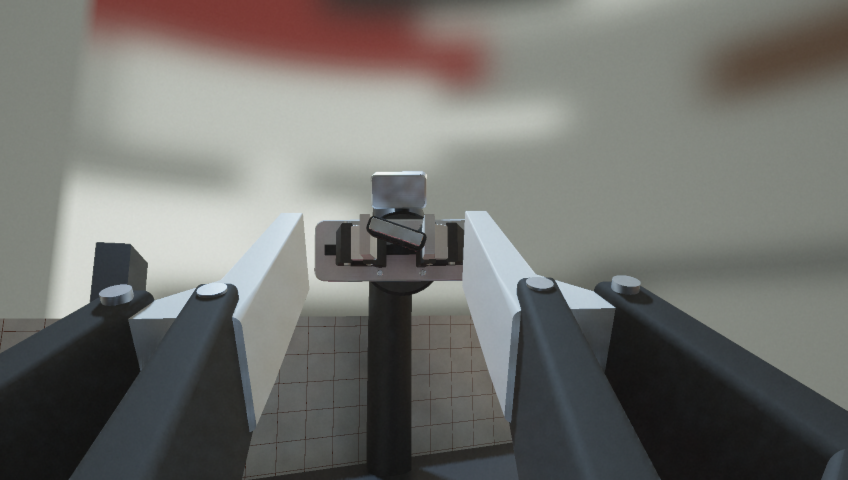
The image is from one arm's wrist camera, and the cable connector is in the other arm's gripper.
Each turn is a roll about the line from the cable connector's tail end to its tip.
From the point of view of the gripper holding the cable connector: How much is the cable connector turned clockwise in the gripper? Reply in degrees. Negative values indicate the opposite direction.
-19.3
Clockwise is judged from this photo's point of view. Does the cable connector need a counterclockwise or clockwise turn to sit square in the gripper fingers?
counterclockwise
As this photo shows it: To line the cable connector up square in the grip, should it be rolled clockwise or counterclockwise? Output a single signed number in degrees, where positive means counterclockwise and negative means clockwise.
+19.3
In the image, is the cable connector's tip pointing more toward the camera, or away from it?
toward
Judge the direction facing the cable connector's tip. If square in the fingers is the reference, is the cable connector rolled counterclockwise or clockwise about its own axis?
clockwise
